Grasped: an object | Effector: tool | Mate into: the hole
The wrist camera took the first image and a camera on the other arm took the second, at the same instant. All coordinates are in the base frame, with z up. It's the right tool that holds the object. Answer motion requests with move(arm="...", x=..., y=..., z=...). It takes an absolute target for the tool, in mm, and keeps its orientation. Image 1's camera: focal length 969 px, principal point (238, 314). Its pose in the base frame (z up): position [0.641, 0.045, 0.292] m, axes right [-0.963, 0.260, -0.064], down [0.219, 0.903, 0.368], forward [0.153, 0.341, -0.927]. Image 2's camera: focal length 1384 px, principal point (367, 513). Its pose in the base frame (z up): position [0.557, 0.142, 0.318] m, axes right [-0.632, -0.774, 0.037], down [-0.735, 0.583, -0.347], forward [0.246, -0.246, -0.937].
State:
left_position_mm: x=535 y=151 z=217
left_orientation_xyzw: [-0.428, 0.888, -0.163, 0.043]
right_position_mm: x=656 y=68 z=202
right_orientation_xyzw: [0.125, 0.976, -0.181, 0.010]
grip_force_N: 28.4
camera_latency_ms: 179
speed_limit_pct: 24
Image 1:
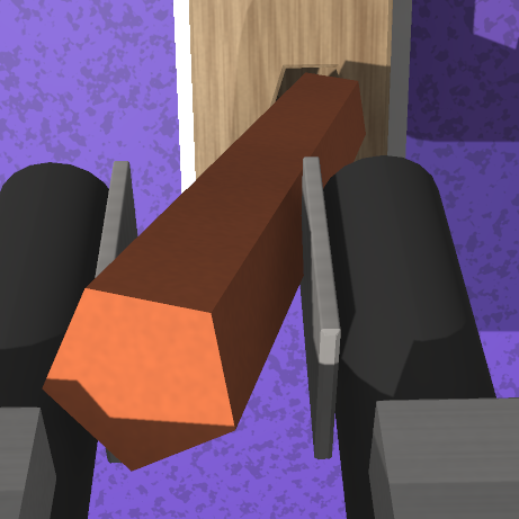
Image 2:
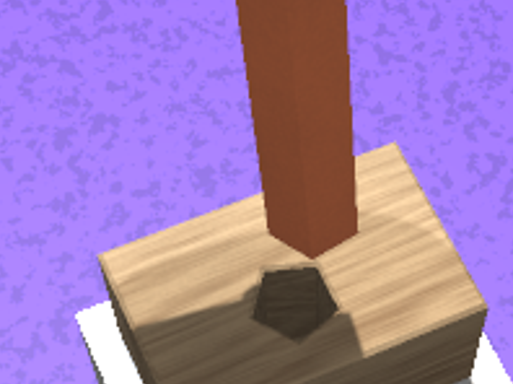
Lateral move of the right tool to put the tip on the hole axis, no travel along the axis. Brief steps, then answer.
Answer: Now at x=656 y=68 z=202
Move by x=3 y=2 z=0
x: 656 + 3 = 659
y: 68 + 2 = 70
z: 202 + 0 = 202
Answer: move(arm="right", x=659, y=70, z=202)
